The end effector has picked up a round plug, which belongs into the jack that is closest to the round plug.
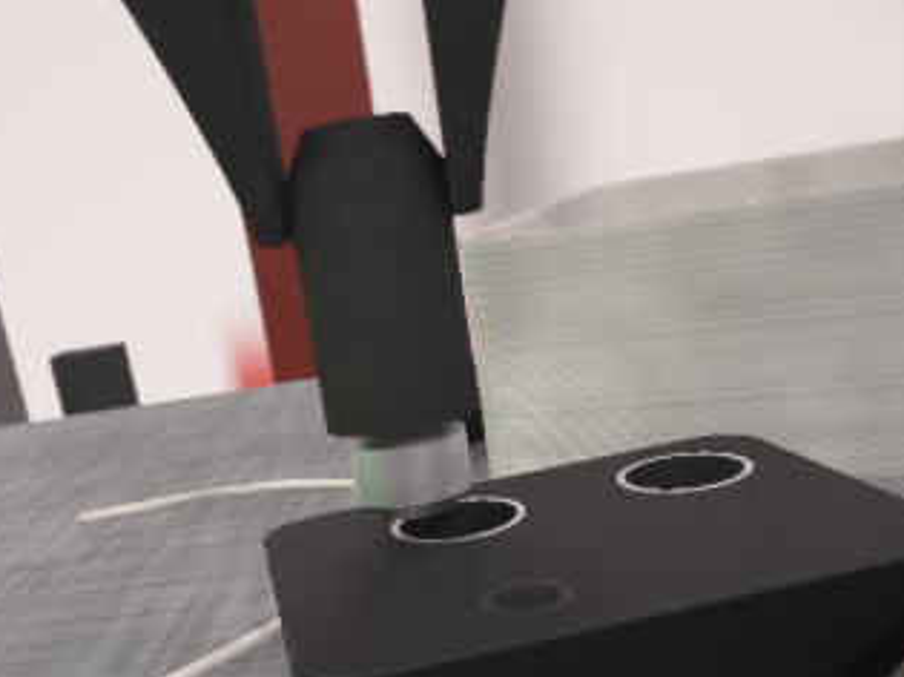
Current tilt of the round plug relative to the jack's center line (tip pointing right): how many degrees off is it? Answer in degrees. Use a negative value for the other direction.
0

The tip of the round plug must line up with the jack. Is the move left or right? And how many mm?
5.9 mm right

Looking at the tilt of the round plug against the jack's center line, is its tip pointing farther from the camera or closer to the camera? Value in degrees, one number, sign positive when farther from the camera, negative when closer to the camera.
-2

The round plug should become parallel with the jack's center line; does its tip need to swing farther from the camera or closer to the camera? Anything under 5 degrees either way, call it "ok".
ok

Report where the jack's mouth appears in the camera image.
(458,519)

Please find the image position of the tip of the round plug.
(417,507)

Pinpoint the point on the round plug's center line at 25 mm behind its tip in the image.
(391,344)

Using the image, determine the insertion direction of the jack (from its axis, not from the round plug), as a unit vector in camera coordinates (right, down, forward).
[0.16, 0.93, 0.33]

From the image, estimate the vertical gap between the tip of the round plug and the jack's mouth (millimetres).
2.9

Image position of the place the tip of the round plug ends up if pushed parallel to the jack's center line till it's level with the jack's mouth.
(420,525)
